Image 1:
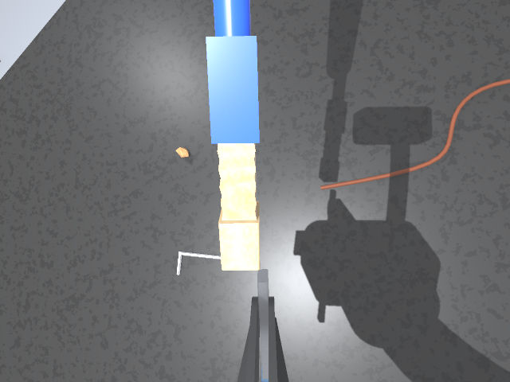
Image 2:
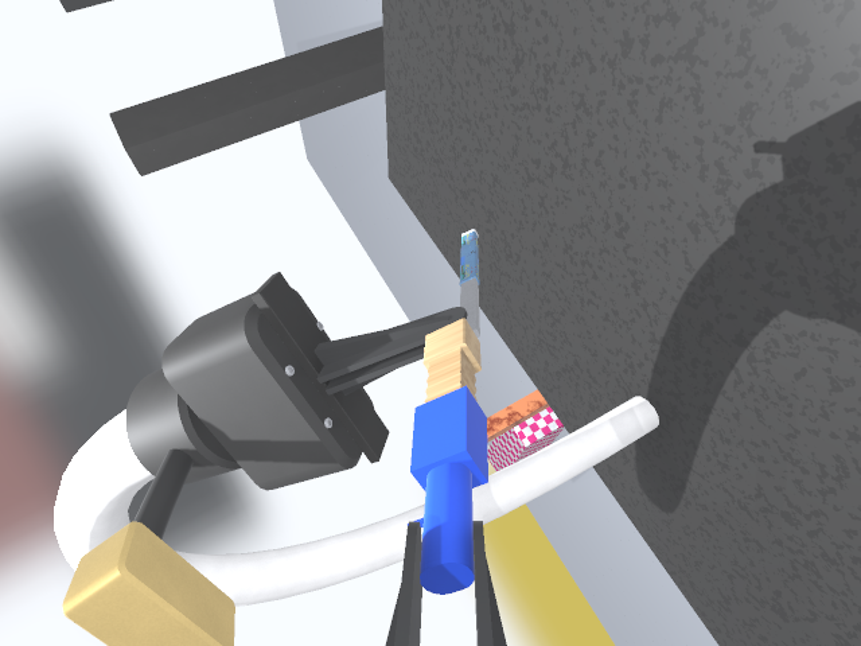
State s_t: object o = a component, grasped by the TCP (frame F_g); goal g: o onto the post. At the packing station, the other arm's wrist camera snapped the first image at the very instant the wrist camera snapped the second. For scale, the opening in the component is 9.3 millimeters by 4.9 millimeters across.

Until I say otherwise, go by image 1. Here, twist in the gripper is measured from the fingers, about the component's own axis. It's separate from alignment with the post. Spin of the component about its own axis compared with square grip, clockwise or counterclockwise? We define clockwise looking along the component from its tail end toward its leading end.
Counterclockwise

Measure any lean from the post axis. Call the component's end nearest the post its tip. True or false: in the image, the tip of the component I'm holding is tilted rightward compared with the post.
False

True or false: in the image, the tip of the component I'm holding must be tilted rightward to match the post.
True

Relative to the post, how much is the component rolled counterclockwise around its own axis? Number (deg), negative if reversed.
2

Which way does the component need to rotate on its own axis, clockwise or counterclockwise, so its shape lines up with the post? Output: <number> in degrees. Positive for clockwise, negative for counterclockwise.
2

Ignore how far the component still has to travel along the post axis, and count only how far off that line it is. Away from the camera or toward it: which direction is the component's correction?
Away from the camera.

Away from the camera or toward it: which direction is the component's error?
Toward the camera.

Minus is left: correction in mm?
7.9 mm

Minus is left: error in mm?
-7.9 mm

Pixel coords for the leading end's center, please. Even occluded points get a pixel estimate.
(241, 256)

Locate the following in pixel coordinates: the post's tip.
(262, 275)

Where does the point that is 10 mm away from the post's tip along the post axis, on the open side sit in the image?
(261, 255)

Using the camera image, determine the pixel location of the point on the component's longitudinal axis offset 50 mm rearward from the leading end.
(236, 128)

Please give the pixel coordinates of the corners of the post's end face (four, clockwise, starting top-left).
(257, 269), (268, 269), (268, 282), (257, 282)

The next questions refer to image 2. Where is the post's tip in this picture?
(469, 336)

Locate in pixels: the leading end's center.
(452, 339)

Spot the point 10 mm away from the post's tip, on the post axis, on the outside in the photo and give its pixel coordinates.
(469, 348)

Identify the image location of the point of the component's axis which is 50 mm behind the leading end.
(450, 417)

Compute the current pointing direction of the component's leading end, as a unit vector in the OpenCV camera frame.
[0.05, -0.49, 0.87]

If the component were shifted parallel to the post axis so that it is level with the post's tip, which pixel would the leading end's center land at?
(453, 325)

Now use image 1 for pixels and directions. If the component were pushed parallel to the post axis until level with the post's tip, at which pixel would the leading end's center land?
(243, 281)
